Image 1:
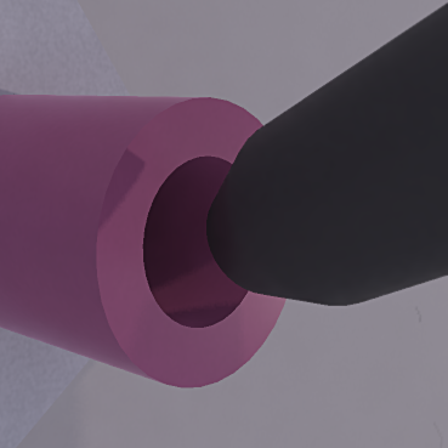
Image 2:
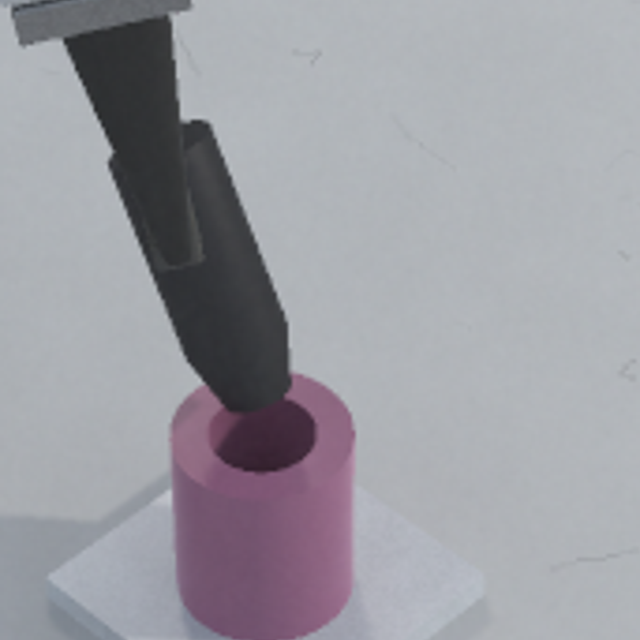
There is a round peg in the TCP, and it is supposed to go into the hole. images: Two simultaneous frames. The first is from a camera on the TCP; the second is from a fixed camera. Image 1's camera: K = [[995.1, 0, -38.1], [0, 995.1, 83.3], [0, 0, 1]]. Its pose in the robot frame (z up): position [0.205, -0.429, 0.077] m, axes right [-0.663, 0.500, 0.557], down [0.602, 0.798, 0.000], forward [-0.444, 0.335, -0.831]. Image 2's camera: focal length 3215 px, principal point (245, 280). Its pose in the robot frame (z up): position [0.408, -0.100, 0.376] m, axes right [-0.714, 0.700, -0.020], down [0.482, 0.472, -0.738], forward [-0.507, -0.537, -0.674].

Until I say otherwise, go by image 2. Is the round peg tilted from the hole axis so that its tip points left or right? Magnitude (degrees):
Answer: Right, 19°
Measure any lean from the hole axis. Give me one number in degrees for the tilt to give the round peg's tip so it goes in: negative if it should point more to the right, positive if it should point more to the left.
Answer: +19°
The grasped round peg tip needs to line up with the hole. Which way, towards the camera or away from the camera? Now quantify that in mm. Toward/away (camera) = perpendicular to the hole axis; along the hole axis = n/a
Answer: Towards, 1.3 mm
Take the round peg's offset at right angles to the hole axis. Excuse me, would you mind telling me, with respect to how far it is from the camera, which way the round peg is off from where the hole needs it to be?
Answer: Too far from the camera
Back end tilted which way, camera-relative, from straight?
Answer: Away from the camera.
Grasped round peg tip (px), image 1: (258, 237)
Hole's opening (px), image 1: (205, 241)
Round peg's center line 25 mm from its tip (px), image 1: (428, 155)
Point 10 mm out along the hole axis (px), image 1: (284, 255)
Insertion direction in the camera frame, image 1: [-0.56, 0.00, 0.83]
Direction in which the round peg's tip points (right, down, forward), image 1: [-0.26, 0.39, 0.89]
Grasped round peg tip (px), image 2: (258, 396)
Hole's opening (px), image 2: (262, 433)
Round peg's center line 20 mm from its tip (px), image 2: (215, 287)
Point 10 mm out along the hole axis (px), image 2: (261, 389)
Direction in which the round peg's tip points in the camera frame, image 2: [0.34, 0.88, 0.33]
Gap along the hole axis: 7.1 mm
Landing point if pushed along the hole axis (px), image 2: (259, 427)
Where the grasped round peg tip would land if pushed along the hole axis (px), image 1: (203, 228)
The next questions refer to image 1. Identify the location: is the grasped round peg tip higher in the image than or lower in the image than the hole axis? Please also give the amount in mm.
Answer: Higher, 1.3 mm
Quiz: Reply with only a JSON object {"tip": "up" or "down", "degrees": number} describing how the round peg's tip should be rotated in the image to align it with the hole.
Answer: {"tip": "up", "degrees": 19}
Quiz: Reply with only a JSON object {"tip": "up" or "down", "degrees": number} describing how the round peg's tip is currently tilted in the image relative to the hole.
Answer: {"tip": "down", "degrees": 19}
